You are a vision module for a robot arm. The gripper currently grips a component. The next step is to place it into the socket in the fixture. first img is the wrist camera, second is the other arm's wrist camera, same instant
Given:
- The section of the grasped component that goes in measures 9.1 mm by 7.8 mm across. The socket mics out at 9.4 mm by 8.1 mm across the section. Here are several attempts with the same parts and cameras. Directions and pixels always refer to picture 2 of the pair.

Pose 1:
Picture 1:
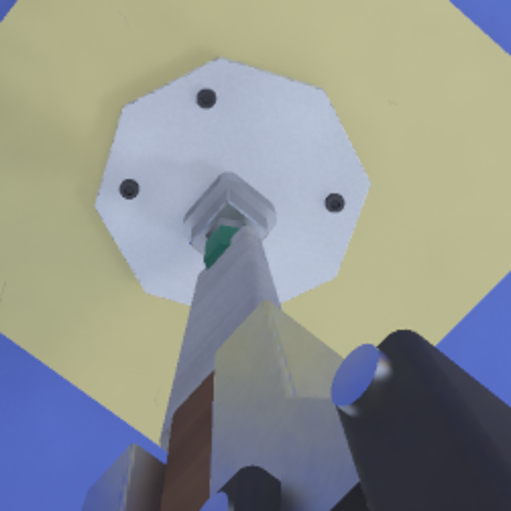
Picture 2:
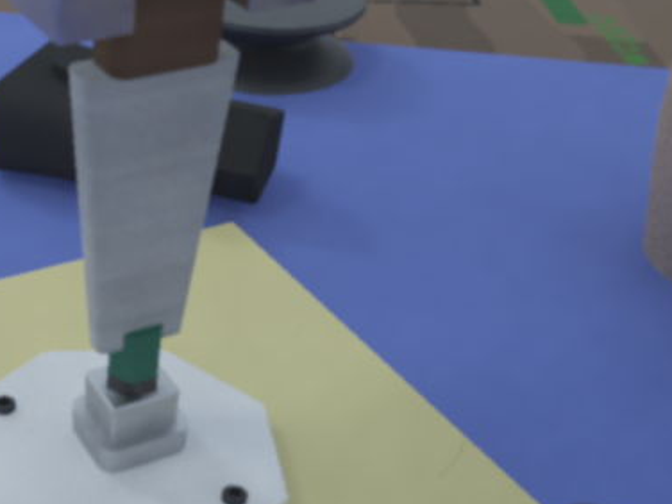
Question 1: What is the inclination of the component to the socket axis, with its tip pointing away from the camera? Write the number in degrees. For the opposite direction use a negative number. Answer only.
0.0
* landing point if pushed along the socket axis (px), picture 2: [132, 380]

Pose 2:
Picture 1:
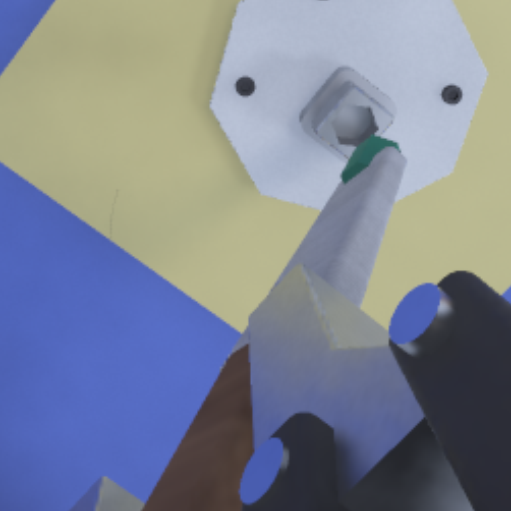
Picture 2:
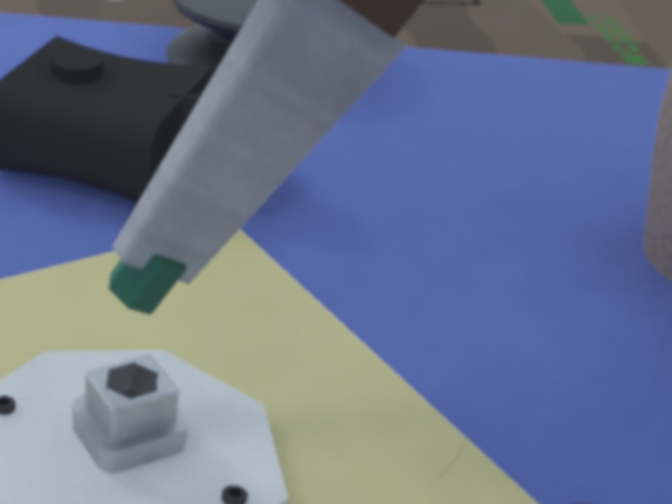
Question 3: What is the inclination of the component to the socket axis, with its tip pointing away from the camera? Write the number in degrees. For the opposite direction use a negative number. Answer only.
-7.6
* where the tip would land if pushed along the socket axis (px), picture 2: [124, 370]

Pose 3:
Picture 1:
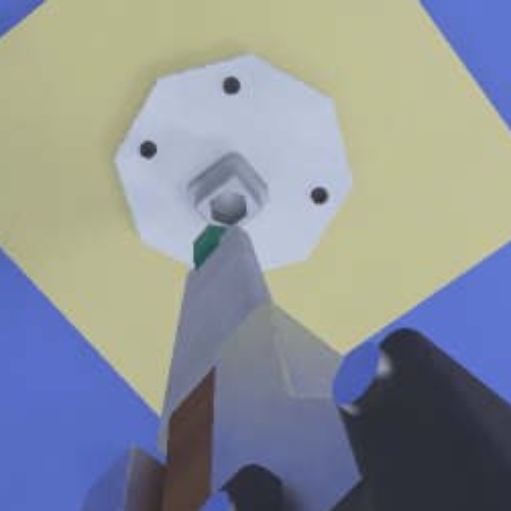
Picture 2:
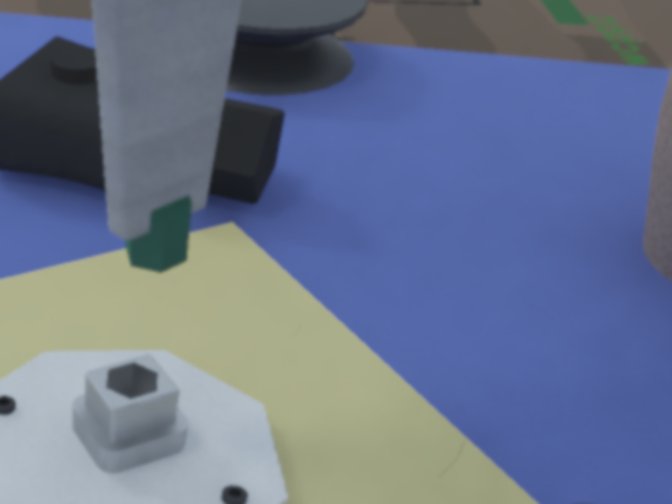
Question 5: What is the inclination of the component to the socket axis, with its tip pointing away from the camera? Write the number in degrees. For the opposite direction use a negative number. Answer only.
0.6
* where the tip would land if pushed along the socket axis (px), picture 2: [143, 394]
